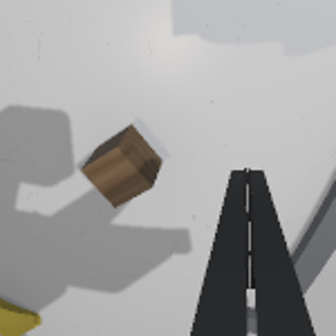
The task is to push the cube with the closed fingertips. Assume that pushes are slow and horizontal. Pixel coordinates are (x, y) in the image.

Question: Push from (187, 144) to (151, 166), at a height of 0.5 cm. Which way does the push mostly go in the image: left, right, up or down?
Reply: left

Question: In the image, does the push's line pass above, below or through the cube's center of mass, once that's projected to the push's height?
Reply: Below it

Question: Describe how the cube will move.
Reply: It slides, and turns clockwise by about 30° (seen from above).
